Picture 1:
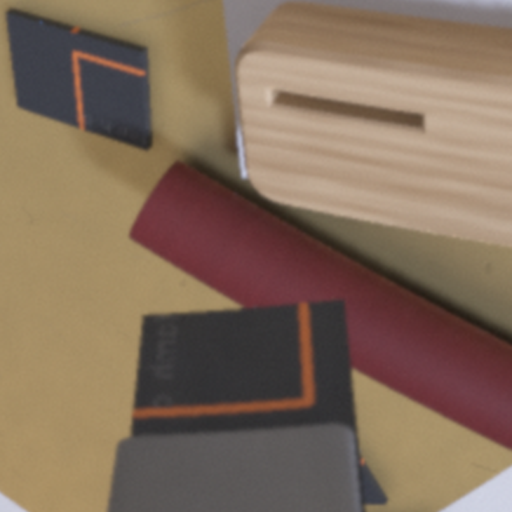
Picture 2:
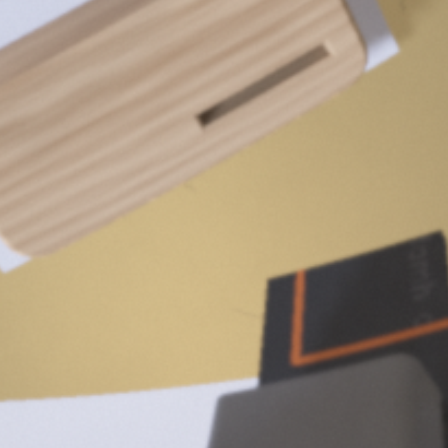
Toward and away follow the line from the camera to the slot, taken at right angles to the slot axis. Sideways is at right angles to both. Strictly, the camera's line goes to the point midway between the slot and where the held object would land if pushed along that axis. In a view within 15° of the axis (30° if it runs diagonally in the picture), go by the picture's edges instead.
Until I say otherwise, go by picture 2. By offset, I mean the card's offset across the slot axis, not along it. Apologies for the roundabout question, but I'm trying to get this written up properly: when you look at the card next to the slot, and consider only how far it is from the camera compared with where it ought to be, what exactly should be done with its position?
Move it closer to the camera

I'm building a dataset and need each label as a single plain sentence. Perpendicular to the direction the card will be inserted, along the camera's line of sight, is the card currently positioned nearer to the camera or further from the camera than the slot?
It is positioned further from the camera.

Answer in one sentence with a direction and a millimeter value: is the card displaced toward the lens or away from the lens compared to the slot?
It is displaced 1.0 mm away from the lens.

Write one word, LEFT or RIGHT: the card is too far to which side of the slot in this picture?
LEFT

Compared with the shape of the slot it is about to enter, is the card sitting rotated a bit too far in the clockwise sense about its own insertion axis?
No

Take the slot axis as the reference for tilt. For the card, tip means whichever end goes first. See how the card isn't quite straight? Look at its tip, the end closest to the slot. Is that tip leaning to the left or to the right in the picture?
Right
